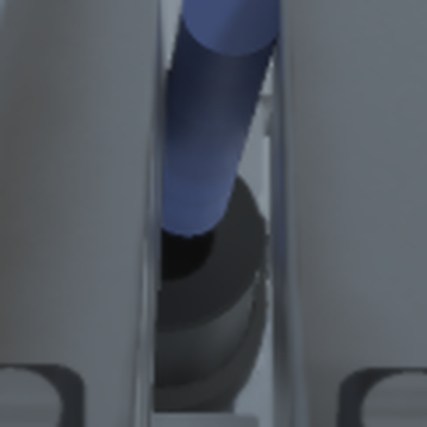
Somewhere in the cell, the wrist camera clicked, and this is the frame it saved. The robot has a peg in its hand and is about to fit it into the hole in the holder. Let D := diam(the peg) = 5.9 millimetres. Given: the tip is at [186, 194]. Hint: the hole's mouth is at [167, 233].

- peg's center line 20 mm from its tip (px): [214, 82]
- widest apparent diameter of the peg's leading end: 84 px
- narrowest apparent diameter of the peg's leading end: 80 px
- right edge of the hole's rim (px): [213, 237]
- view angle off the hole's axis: 19 deg
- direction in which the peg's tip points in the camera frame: [-0.13, 0.52, 0.84]
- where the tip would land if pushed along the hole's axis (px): [181, 247]
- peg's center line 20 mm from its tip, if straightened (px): [198, 82]

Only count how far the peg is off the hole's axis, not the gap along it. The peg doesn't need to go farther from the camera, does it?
Yes, it does.

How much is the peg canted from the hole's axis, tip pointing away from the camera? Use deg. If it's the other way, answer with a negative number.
0

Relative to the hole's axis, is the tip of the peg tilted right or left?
left

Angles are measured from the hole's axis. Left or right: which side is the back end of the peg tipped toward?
Right
